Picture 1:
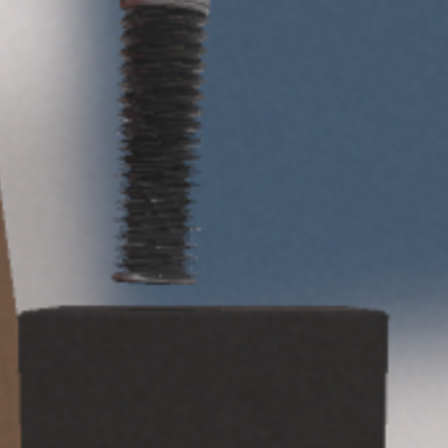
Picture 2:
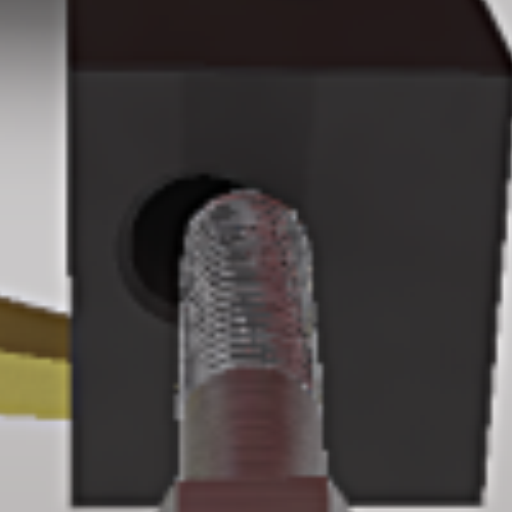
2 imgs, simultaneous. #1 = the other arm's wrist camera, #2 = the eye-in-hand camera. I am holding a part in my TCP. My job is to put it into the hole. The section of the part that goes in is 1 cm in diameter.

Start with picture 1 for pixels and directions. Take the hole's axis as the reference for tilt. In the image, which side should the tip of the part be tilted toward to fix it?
Right
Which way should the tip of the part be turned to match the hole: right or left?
Right
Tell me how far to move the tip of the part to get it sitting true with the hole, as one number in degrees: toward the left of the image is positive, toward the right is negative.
-3°
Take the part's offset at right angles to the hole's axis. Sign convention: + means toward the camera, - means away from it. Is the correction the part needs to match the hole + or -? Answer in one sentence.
The correction is +.
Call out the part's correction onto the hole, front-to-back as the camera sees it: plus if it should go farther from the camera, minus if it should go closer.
-3.2 mm
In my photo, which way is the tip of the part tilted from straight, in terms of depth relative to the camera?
Away from the camera
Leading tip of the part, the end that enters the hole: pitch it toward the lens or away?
Toward the lens
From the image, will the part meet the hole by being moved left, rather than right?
No
